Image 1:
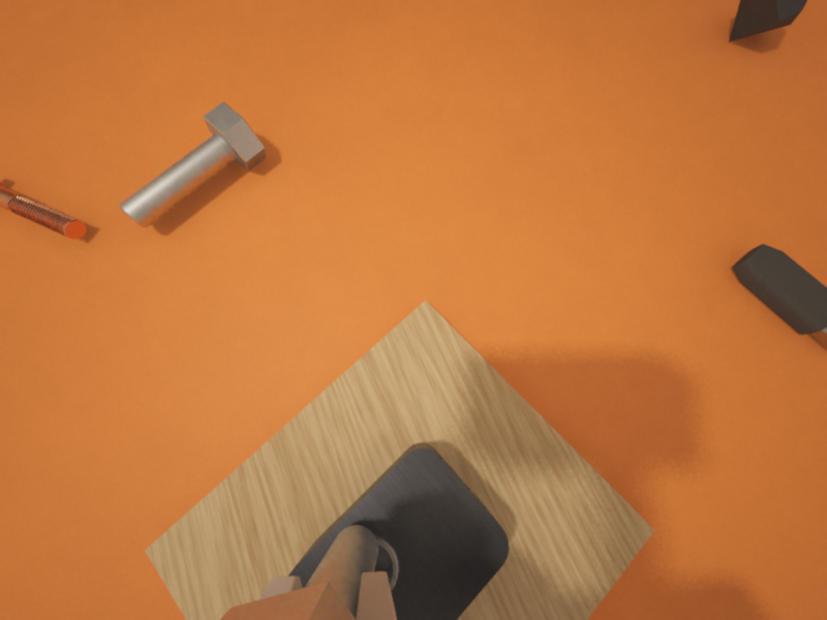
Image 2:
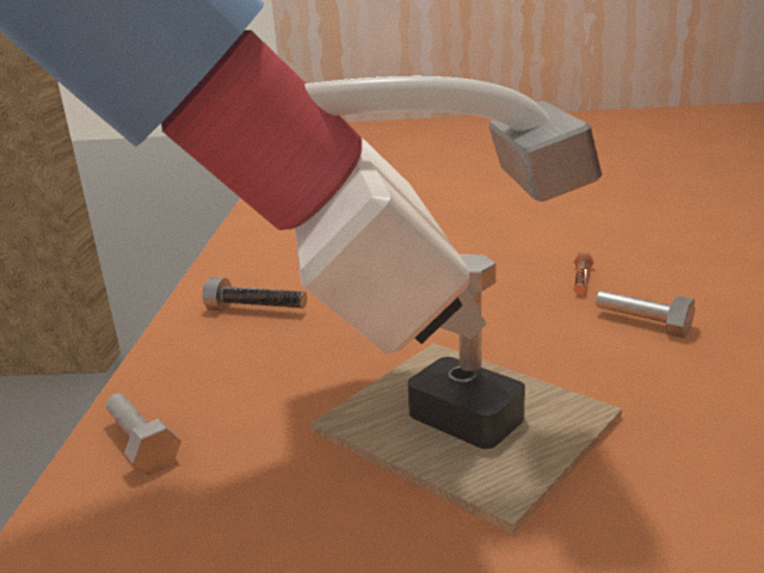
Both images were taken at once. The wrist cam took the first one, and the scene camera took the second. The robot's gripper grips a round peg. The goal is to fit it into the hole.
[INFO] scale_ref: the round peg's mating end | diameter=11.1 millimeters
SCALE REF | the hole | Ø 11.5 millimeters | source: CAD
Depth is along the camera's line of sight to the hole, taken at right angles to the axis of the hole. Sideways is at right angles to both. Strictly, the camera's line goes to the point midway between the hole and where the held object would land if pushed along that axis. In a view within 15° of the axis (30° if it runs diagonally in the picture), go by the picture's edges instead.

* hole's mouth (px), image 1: (369, 569)
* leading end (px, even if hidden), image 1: (355, 549)
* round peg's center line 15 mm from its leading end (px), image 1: (343, 577)
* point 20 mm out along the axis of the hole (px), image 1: (356, 616)
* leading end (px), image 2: (470, 366)
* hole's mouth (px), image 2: (462, 373)
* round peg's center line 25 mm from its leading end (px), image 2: (470, 321)
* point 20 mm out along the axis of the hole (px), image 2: (462, 337)
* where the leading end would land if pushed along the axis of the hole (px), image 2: (470, 368)
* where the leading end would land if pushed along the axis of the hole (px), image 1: (356, 547)

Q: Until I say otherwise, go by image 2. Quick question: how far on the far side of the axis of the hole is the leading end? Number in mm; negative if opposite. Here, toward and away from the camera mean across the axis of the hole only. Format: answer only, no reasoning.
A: 4

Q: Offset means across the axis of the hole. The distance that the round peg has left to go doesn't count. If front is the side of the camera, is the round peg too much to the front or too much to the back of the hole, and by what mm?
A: Too much to the back, 4 mm.

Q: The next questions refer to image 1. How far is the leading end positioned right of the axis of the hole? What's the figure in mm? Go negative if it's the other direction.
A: -5

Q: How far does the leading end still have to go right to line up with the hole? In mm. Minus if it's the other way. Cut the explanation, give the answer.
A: 5
